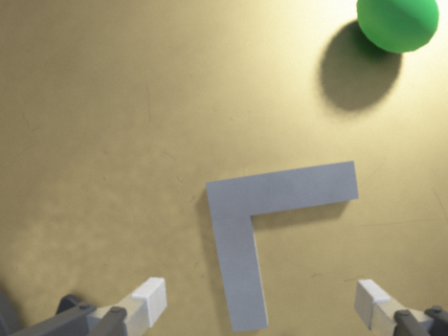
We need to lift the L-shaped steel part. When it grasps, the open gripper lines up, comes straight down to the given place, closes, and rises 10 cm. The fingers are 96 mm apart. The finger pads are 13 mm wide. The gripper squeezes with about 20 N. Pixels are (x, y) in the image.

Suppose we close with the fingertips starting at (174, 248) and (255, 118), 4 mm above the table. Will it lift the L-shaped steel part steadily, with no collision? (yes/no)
no
